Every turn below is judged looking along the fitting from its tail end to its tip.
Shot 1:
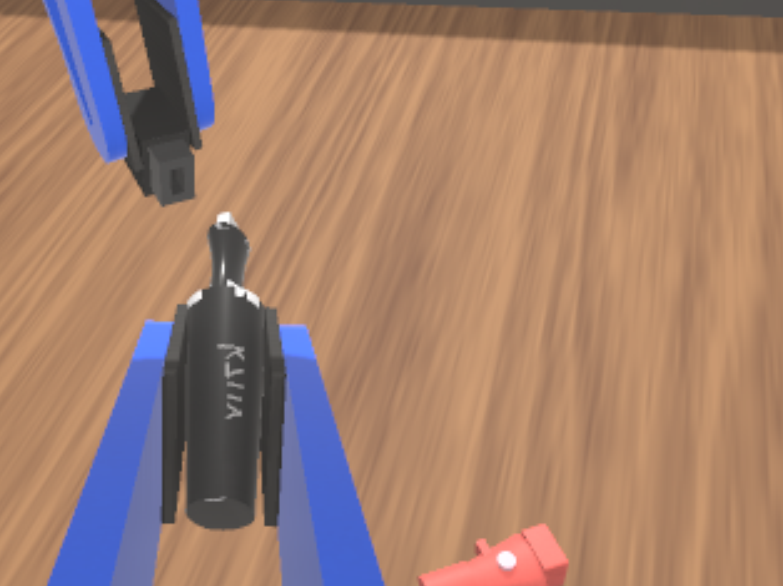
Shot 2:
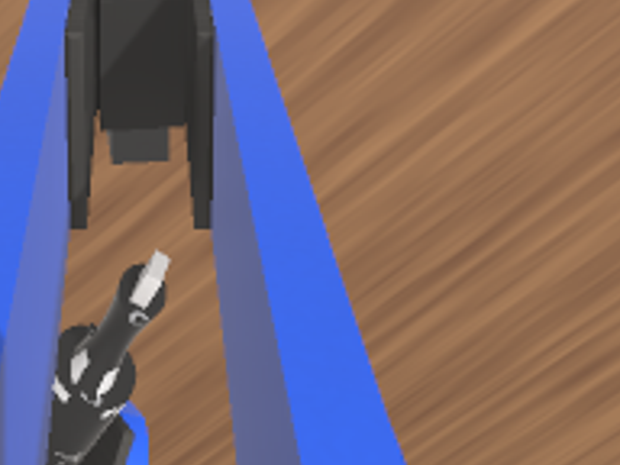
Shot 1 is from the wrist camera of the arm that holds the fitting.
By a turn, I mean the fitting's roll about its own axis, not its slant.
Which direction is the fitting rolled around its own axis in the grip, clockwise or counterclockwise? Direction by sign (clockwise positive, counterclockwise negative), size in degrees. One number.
-22.1
